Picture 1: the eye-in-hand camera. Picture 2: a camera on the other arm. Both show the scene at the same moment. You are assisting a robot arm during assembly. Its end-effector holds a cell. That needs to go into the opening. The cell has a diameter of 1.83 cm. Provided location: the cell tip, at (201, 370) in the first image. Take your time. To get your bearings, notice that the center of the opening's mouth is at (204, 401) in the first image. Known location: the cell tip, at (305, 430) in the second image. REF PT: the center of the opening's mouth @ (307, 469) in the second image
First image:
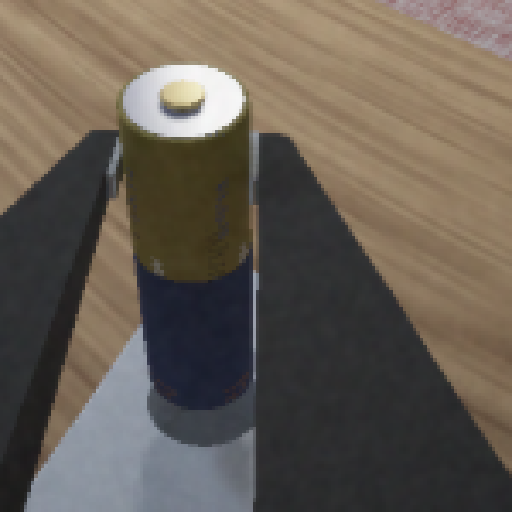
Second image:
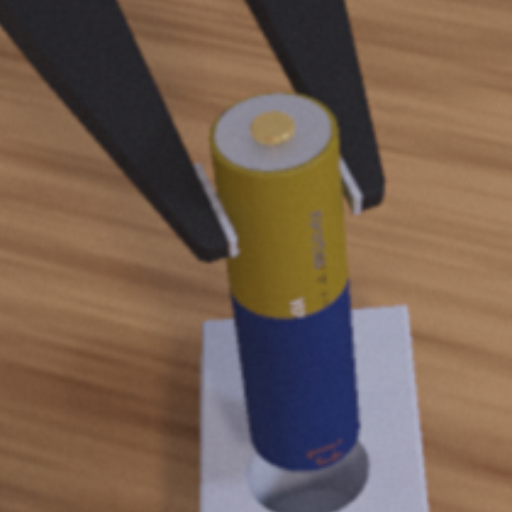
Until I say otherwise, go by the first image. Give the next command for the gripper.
It's lined up and straight, so guide it straight in.

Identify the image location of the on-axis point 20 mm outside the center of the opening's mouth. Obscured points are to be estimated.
(200, 340)

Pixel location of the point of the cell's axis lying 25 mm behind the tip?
(194, 285)

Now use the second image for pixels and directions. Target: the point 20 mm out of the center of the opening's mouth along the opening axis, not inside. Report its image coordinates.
(298, 389)

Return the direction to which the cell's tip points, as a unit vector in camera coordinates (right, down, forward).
[0.04, 0.74, 0.67]

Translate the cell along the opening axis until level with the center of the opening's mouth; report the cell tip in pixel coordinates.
(309, 469)

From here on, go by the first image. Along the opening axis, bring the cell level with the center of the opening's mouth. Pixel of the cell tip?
(203, 400)
